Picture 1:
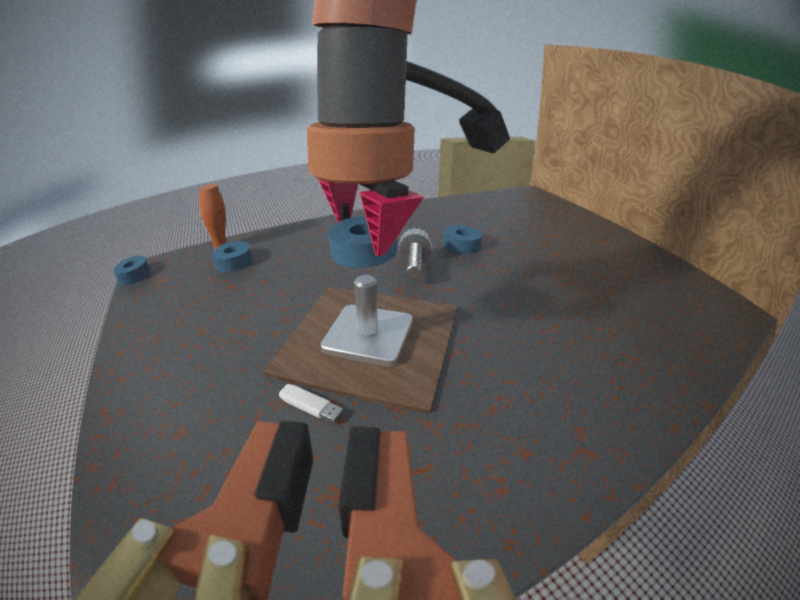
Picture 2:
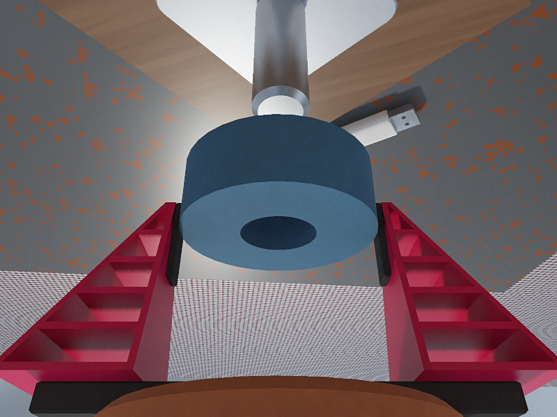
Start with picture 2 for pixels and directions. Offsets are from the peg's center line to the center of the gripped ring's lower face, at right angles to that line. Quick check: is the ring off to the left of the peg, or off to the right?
It's off to the left.
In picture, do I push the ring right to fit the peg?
Yes
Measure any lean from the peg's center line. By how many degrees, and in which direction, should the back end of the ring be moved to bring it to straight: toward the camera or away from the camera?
3.4°, toward the camera
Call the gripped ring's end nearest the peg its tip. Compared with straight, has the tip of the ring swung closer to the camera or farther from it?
closer
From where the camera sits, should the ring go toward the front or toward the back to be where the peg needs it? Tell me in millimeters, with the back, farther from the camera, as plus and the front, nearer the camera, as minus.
+0.8 mm
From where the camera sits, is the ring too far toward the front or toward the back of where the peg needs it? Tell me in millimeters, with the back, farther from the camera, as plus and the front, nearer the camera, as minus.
-0.8 mm
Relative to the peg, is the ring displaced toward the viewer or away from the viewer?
Toward the viewer
